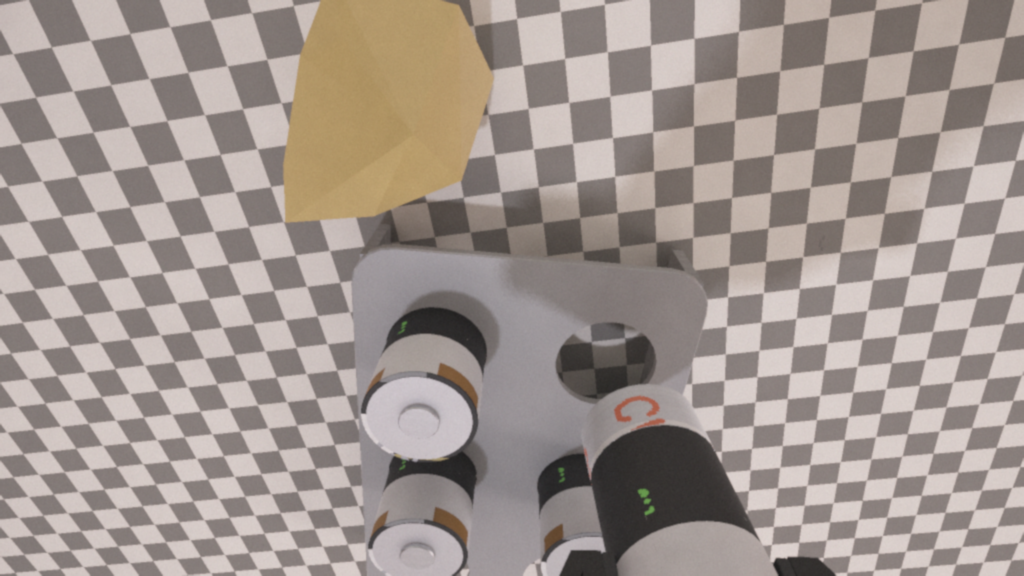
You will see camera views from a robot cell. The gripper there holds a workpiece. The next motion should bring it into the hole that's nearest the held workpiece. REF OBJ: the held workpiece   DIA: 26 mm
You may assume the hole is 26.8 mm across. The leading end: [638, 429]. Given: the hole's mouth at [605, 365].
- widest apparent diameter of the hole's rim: 101 px
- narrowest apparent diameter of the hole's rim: 81 px
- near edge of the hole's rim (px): [594, 323]
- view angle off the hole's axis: 36°
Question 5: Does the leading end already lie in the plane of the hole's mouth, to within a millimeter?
no
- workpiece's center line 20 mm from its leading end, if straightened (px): [658, 501]
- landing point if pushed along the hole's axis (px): [620, 364]
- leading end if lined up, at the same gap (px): [620, 430]
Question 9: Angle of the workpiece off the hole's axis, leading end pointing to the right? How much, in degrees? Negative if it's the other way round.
-3
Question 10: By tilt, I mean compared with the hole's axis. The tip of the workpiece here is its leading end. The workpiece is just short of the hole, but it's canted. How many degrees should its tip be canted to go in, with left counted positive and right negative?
-3°
